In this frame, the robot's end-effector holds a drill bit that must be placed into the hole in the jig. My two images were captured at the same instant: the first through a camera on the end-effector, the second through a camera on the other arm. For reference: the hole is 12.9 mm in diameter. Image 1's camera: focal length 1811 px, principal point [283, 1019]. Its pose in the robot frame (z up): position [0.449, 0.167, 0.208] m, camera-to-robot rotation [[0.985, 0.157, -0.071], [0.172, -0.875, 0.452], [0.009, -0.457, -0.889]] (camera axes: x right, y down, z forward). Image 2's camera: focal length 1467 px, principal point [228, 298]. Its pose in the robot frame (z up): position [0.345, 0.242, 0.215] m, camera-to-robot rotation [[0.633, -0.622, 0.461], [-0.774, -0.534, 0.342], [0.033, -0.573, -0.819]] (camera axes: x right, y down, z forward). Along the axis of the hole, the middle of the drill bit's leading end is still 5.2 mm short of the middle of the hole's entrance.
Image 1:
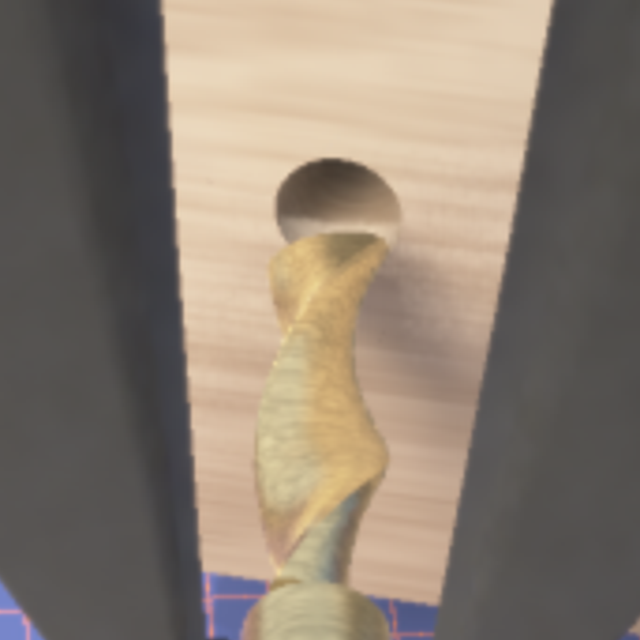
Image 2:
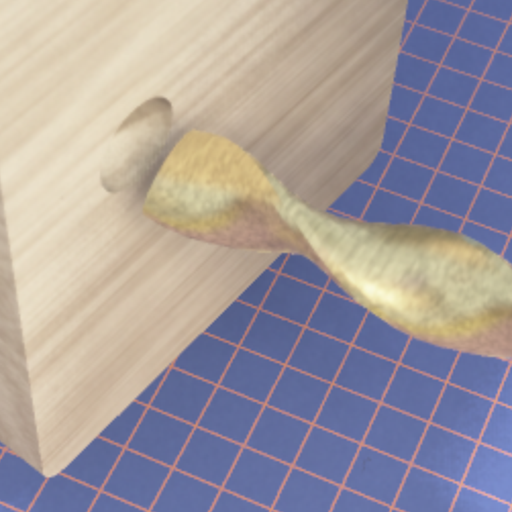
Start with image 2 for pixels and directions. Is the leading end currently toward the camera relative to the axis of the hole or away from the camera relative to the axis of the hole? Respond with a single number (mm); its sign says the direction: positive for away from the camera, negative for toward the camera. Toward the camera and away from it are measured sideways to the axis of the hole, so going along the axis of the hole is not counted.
+0.5

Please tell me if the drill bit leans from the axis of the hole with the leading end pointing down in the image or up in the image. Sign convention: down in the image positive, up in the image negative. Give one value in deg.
+10

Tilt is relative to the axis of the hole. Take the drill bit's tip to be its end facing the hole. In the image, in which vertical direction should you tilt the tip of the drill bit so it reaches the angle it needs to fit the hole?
Up

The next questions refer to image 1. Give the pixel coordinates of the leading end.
[328, 258]

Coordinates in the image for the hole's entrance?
[338, 216]

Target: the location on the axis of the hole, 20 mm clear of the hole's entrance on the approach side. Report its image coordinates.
[304, 360]

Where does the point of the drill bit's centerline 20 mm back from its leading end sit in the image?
[323, 392]

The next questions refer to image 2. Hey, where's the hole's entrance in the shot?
[137, 145]

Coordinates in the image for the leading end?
[170, 172]

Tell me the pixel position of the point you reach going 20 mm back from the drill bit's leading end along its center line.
[320, 236]

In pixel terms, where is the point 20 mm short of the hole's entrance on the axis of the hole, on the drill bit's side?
[270, 233]

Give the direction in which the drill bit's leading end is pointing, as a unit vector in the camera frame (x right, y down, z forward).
[-0.85, -0.39, 0.35]

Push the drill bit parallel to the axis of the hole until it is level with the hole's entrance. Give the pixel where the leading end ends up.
[136, 150]

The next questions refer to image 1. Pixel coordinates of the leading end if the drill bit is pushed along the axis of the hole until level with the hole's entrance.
[336, 222]

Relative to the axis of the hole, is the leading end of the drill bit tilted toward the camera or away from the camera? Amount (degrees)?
7 degrees away

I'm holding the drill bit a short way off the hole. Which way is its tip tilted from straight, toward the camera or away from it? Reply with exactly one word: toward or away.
away
